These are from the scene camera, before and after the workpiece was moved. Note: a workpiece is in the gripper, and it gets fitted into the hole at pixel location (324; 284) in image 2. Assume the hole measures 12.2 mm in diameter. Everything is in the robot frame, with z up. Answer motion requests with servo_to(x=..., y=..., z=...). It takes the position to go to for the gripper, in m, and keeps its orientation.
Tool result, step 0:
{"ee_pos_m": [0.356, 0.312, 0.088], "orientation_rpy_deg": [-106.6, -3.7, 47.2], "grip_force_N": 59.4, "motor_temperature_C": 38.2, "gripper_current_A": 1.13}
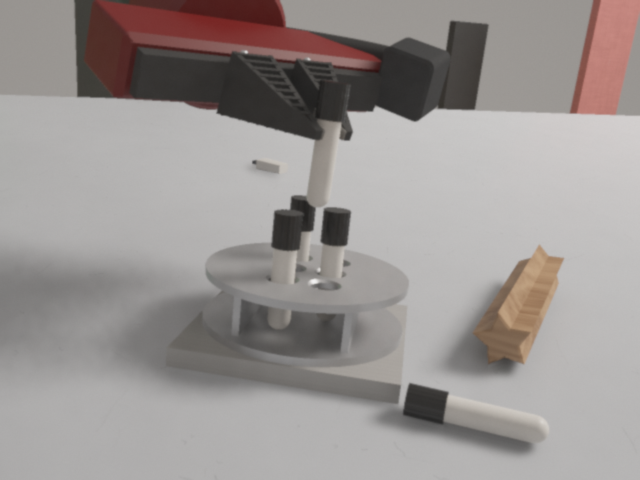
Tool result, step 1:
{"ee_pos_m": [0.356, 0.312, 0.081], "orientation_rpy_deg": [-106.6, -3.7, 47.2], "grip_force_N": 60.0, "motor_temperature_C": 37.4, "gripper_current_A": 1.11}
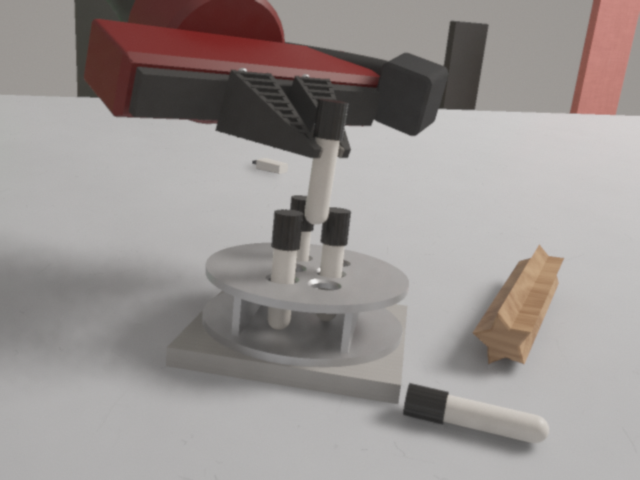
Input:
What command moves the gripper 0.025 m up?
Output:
servo_to(x=0.356, y=0.312, z=0.106)
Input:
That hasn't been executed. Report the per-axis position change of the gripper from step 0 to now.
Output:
[0.000, 0.000, -0.007]
